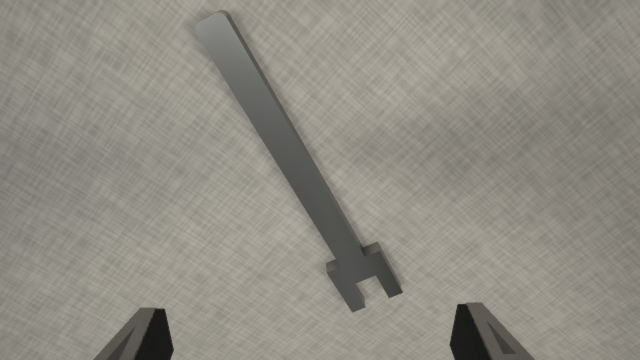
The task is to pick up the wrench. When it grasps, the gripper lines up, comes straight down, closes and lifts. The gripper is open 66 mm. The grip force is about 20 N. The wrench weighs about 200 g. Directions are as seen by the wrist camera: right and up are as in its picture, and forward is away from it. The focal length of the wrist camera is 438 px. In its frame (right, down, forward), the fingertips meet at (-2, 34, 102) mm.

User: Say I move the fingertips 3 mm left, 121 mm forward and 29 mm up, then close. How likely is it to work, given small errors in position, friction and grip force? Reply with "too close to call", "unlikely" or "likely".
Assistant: likely

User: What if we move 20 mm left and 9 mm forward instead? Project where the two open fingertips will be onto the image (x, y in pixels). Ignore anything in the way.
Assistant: (103, 316) and (364, 312)
